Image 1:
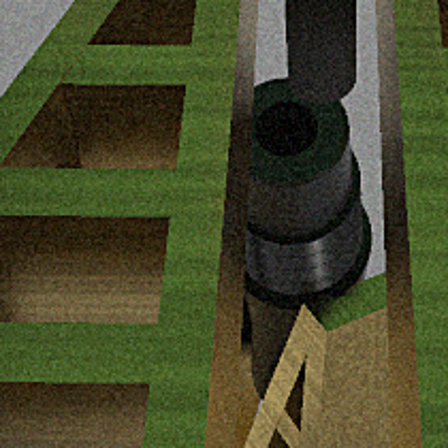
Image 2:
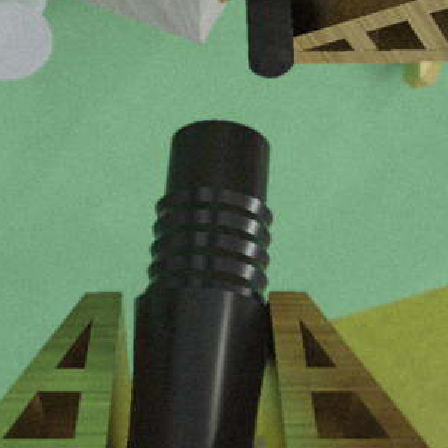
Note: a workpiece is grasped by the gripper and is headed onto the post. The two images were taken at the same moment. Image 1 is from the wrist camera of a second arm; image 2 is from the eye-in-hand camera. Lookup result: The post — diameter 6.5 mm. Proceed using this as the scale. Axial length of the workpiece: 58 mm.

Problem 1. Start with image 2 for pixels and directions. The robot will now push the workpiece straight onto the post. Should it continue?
No. Swing the workpiece's tail end 6° right and 6° closer to the camera, pivoting on its leading end. Move the workpiece 7 mm right. Then guide it straight on.
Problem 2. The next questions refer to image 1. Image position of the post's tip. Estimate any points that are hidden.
[322, 87]
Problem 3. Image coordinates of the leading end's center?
[286, 128]
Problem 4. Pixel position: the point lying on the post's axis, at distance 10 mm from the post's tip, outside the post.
[323, 157]
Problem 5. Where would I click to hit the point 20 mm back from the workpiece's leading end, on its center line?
[297, 223]
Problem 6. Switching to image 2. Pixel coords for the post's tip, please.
[271, 69]
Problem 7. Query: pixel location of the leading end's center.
[220, 145]
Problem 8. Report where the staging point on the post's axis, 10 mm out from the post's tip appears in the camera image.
[275, 127]
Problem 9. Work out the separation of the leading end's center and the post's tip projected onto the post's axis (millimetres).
13
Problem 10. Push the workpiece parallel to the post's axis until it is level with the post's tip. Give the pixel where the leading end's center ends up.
[219, 71]
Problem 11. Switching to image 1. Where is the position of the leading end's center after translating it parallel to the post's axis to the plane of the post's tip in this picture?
[282, 41]
